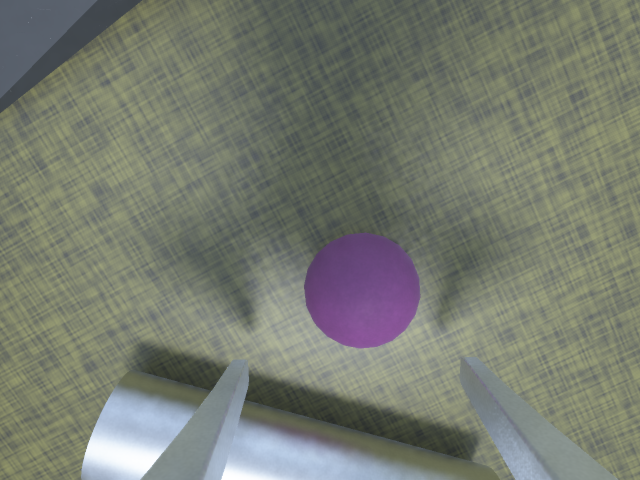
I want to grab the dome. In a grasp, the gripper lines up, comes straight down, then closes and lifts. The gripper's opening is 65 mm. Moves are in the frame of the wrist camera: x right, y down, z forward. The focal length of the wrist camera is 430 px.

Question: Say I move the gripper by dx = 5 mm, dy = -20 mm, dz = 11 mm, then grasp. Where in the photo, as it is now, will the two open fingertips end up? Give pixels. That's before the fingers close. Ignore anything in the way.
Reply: (269, 301) and (465, 299)

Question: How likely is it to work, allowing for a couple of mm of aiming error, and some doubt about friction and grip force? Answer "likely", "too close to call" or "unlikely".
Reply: too close to call

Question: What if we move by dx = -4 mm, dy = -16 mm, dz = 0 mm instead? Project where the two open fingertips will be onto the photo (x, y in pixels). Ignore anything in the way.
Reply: (234, 319) and (446, 316)

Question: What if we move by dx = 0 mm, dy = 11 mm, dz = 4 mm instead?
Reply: (251, 401) and (456, 399)
